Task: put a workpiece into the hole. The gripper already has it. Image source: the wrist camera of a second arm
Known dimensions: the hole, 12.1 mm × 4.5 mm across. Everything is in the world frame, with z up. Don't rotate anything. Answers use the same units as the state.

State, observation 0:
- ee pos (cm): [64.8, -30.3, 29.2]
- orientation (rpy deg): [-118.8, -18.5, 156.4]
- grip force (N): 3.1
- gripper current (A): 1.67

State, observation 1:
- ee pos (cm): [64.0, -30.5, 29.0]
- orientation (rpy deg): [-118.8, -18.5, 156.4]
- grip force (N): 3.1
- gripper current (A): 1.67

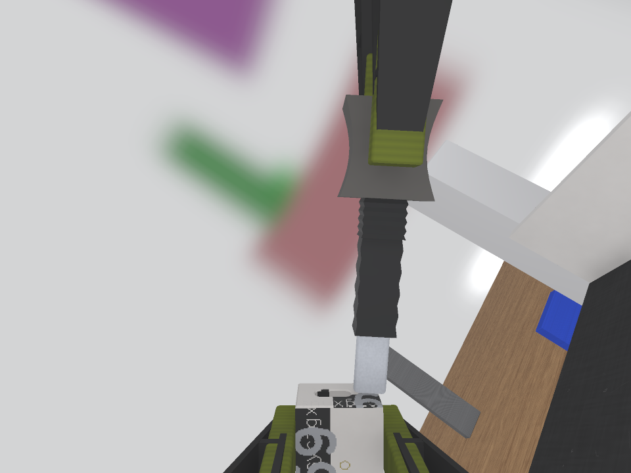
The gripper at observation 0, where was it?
[64.8, -30.3, 29.2]

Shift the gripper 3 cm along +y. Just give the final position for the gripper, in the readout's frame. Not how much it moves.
[64.0, -27.5, 29.0]
